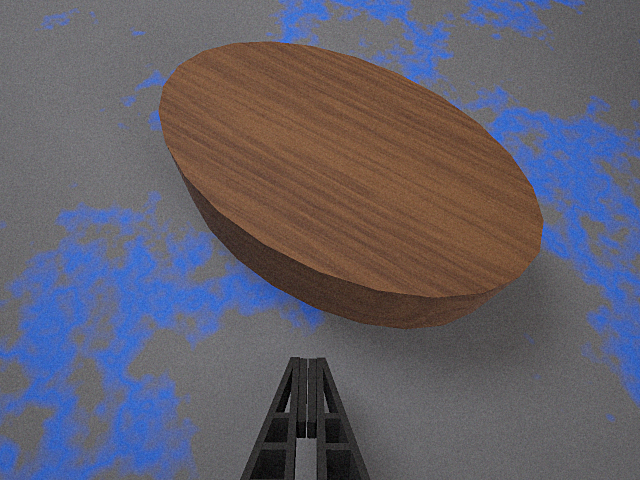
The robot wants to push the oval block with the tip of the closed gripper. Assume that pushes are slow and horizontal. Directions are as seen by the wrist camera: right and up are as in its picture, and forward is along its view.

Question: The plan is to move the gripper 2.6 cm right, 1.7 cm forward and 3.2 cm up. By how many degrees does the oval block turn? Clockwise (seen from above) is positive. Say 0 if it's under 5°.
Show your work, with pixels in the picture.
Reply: The push goes from (307, 365) to (393, 245).
In the picture, it goes mostly up.
The center of mass is at (335, 179).
The push's line passes right of the center of mass.
Pushing up, right of the center of mass, turns it counterclockwise.
Answer: -19

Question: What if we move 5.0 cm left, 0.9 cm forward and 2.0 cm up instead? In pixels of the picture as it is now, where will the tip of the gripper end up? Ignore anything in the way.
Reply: (134, 285)

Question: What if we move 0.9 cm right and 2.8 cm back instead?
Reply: (349, 410)

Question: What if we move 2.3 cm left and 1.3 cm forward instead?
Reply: (232, 351)
